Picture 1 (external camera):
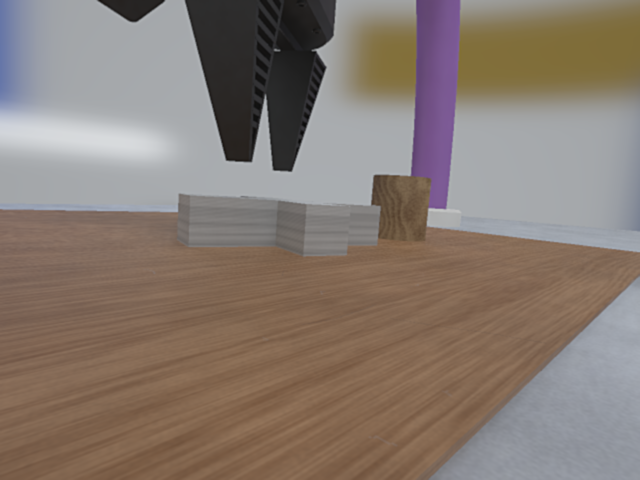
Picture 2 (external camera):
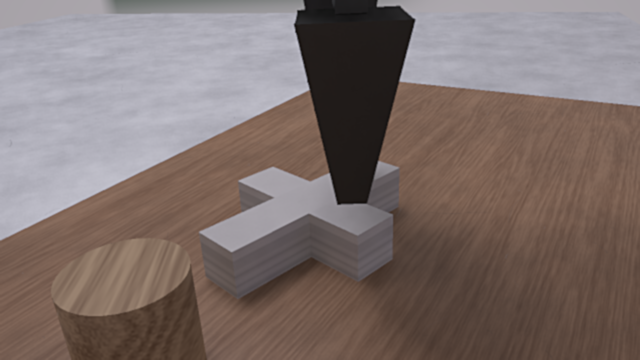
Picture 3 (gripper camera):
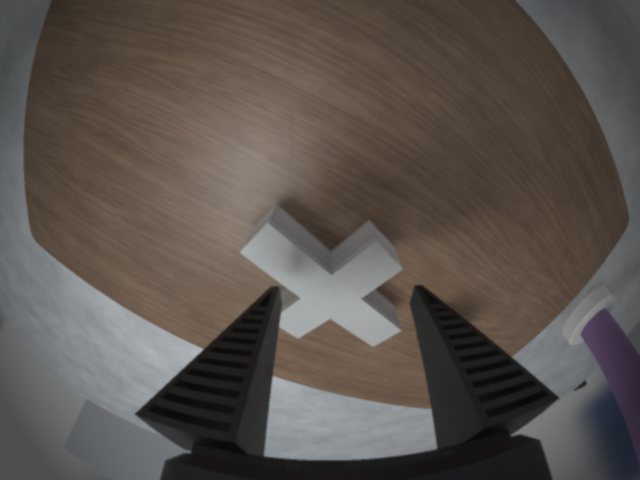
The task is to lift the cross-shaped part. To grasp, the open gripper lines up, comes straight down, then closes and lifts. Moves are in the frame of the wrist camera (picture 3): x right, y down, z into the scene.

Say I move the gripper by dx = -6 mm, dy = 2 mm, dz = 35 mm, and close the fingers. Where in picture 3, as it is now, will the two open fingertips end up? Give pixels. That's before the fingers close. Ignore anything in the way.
(280, 286) and (383, 286)

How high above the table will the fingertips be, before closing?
13 mm

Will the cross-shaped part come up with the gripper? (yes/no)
yes
